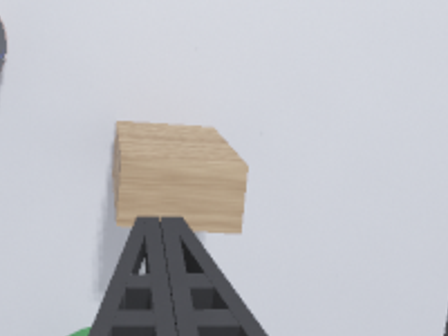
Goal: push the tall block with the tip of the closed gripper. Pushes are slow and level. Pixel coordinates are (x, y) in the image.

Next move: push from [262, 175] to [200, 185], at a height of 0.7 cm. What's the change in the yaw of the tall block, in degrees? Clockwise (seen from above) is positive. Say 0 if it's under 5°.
17
